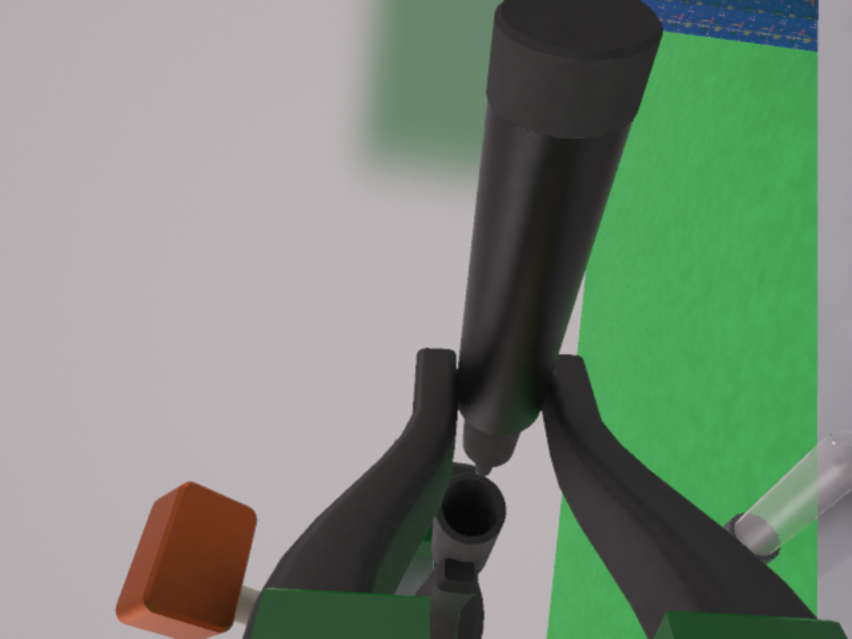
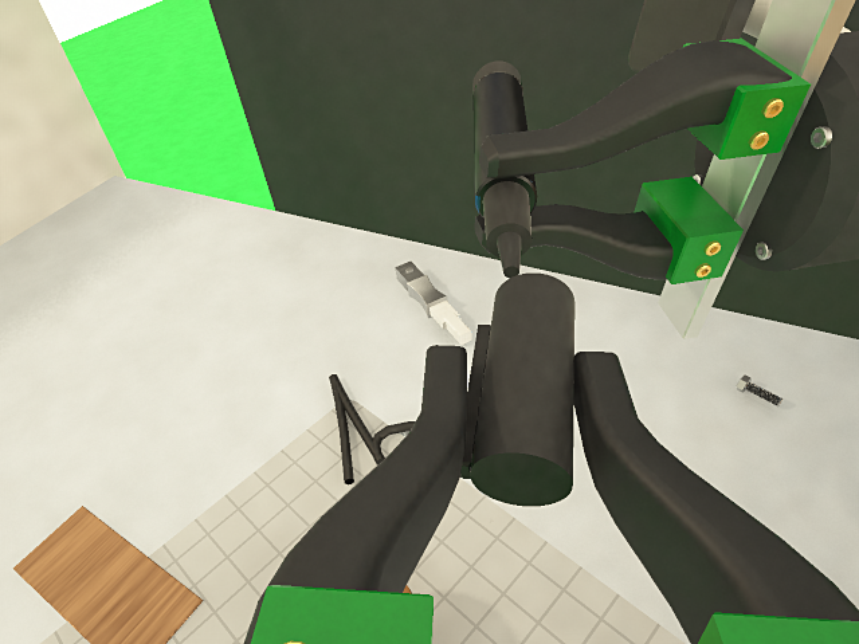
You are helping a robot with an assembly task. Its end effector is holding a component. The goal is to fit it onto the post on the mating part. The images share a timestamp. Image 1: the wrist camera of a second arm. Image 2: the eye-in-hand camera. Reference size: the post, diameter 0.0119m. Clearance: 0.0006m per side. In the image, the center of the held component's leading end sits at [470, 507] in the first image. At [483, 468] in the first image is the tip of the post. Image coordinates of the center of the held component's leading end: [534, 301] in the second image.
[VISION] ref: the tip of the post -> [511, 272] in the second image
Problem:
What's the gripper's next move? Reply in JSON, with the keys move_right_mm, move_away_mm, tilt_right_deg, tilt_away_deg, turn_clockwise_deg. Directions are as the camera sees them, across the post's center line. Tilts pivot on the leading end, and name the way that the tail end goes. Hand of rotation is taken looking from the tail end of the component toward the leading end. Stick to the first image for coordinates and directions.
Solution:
{"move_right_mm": 1.0, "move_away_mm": 4.3, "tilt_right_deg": 1, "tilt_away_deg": -7, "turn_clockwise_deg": 0}

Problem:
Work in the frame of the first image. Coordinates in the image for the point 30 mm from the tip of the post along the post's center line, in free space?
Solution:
[471, 522]

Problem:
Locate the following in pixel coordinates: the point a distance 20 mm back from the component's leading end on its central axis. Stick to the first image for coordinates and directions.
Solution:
[465, 529]

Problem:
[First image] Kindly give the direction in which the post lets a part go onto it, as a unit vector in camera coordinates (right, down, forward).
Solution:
[0.01, -0.65, -0.76]

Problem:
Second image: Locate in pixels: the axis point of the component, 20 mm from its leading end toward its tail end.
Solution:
[528, 375]

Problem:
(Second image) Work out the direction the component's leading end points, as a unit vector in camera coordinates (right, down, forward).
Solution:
[0.18, -0.71, 0.68]

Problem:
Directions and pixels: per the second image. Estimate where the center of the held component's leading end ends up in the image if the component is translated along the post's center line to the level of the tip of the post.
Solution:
[530, 266]

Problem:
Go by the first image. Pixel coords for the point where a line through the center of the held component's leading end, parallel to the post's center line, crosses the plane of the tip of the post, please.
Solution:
[474, 485]
